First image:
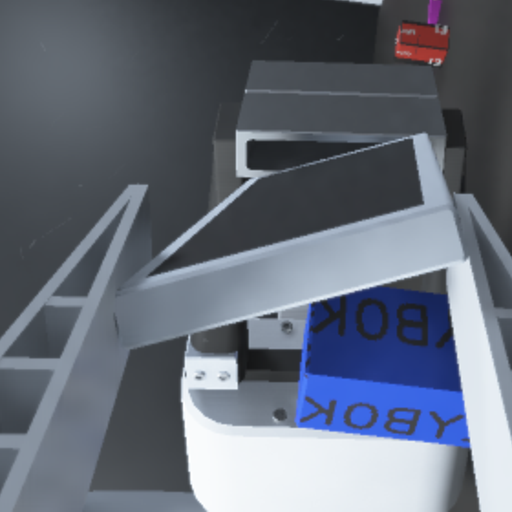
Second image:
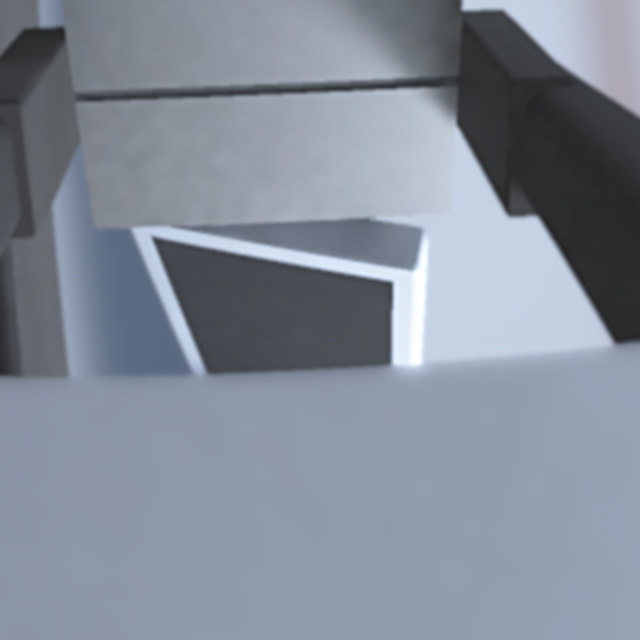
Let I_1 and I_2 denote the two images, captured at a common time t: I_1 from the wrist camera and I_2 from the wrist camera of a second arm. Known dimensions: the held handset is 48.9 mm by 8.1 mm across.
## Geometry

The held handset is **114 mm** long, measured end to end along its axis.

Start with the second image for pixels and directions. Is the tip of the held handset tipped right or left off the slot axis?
Left
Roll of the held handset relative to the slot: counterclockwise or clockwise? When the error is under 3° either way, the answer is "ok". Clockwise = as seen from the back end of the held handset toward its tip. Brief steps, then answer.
Across its tip, its midline runs from (132, 195) to (420, 247)
Matched to the slot, that would run from (125, 234) to (421, 206)
So it's rolled about 18° counterclockwise
Answer: Counterclockwise
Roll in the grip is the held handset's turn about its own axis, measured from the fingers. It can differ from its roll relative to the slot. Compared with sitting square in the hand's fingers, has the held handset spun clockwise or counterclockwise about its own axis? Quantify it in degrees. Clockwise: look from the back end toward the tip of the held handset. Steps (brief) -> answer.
Across its tip, its midline runs from (132, 195) to (420, 247)
Square in the fingers, that would run from (125, 232) to (421, 208)
So it's rolled about 17° counterclockwise
Answer: 17° counterclockwise
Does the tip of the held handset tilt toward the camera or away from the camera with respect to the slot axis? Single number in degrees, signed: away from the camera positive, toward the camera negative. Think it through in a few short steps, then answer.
Tip at (272, 222)
50 mm back along its center line: (296, 345)
If it were straight, that would be at (282, 433)
The difference has a component of 71.9 px away from the camera
At about 3.63 px/mm, that's 71.9 / 3.63 = 19.8 mm
Its back end leans asin(19.8 / 50) = 23° that way, so its tip points toward the camera
Answer: -23
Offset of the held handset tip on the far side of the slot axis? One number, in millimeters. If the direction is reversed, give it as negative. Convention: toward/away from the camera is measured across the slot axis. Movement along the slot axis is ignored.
-2.1
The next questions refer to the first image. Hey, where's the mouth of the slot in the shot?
(340, 157)
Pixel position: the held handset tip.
(340, 170)
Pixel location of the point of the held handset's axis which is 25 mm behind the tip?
(333, 184)
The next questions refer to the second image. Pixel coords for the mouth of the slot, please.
(271, 197)
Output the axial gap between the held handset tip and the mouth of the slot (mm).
3.3
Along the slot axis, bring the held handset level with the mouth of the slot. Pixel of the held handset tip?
(271, 205)
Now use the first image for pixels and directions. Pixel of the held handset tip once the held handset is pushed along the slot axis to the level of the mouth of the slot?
(340, 164)
